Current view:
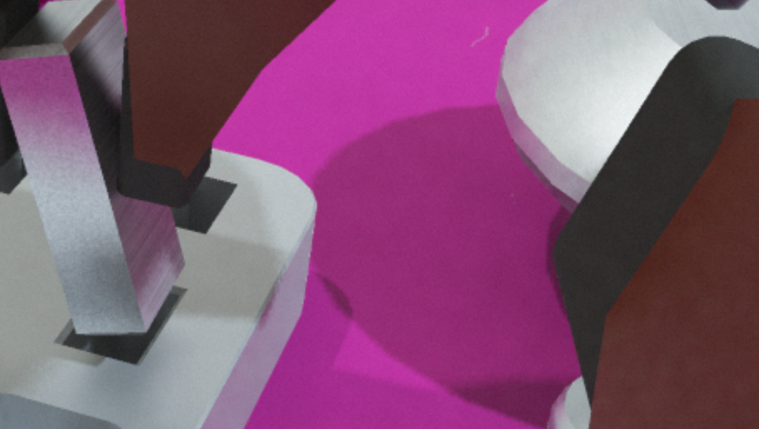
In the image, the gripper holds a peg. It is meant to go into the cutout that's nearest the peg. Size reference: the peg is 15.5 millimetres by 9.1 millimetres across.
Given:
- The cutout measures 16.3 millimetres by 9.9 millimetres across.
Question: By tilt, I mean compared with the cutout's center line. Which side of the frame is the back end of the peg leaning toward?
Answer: Left

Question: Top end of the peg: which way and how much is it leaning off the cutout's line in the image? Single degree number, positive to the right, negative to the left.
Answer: -17°

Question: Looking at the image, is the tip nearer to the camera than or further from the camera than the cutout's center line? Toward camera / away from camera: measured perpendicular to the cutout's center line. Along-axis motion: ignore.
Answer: Nearer

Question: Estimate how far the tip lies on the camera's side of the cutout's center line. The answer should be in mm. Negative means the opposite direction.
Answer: 3.8

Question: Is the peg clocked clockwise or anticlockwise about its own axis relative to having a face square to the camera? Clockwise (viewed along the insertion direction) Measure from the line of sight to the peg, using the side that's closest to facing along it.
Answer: Clockwise

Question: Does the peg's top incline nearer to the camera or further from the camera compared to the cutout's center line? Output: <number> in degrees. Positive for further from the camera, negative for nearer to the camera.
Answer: 6

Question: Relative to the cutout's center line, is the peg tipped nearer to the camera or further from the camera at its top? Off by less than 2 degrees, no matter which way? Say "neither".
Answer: Further

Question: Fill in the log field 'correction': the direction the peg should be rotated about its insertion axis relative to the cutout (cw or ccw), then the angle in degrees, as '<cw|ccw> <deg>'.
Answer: cw 2

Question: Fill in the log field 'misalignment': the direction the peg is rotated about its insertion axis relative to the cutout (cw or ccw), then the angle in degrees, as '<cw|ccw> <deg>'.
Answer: ccw 2
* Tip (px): (134, 304)
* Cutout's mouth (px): (122, 315)
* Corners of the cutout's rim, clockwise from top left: (110, 272), (180, 290), (136, 361), (61, 340)
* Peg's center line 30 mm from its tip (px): (72, 85)
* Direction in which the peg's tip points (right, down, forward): [0.19, 0.86, 0.48]
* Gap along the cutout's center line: 4.5 mm
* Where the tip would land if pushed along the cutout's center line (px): (132, 333)
